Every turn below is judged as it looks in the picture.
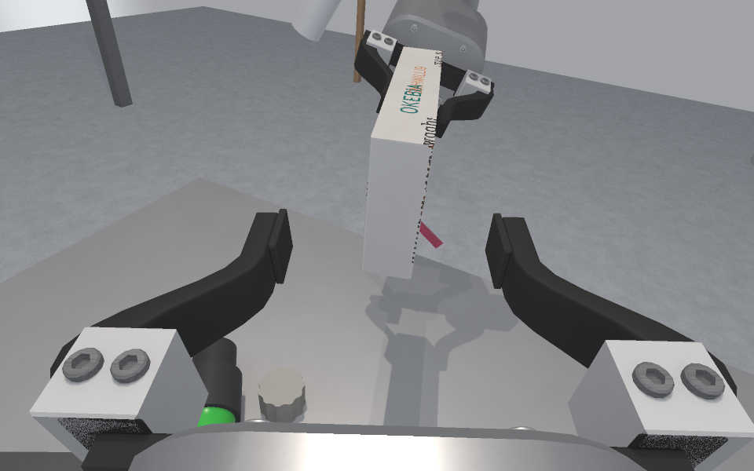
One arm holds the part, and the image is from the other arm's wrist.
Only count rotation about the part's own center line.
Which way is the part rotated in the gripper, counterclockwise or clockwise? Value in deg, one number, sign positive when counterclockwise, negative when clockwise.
15
